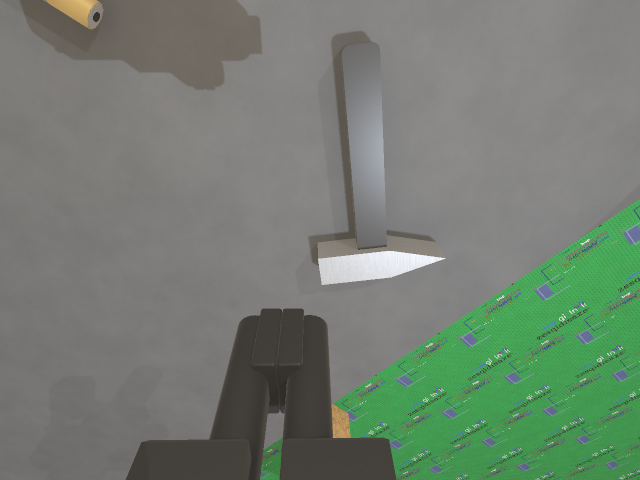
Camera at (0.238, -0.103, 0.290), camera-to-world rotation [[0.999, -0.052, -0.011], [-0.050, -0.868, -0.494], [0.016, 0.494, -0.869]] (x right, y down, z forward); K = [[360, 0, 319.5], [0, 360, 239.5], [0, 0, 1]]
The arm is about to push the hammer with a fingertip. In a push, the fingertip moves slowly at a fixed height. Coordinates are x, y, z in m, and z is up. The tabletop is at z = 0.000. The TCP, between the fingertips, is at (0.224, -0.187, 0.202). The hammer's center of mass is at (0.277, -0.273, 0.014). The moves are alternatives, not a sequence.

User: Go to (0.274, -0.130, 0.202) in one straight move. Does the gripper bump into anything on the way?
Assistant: No

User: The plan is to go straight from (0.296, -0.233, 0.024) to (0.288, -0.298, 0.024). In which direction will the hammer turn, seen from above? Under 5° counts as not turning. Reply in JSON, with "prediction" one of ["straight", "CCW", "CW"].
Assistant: {"prediction": "CW"}

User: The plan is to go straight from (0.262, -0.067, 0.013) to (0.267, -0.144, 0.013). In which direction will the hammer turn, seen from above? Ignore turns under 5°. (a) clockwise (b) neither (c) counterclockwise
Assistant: b

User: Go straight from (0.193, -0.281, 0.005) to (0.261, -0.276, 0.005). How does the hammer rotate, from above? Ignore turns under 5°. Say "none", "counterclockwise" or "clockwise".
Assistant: none

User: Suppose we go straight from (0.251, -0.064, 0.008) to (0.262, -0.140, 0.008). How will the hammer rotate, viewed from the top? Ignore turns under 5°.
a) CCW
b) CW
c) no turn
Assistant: c
